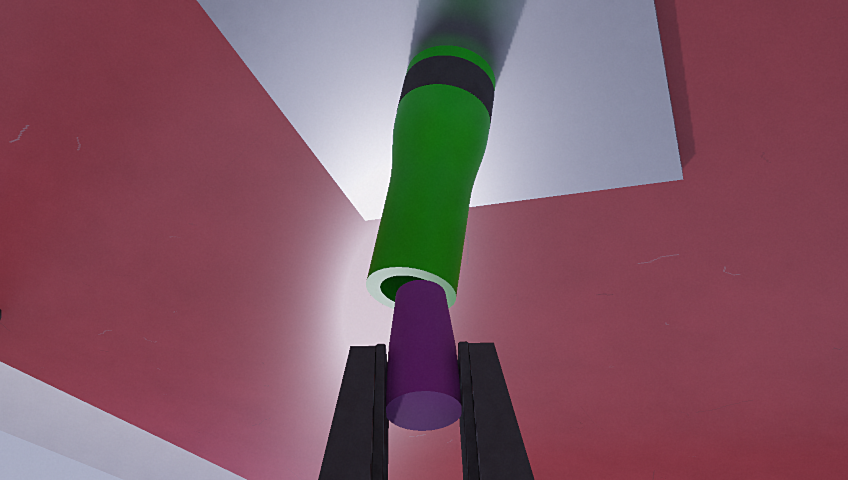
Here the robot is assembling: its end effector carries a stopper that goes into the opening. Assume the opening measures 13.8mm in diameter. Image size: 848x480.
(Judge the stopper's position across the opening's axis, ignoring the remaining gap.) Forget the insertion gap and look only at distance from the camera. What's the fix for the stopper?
Move it away from the camera.

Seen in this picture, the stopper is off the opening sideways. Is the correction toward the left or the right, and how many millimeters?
Toward the left, 2.3 mm

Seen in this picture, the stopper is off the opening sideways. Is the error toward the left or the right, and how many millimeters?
Toward the right, 2.3 mm

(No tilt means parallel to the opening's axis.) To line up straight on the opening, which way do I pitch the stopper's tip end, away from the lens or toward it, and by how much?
Toward the lens, 11°

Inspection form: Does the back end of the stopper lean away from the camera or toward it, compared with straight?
The back end leans 11° toward the camera.

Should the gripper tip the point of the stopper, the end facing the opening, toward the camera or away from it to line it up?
Toward the camera

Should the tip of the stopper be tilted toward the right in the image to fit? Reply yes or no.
yes

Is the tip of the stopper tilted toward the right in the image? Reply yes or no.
no
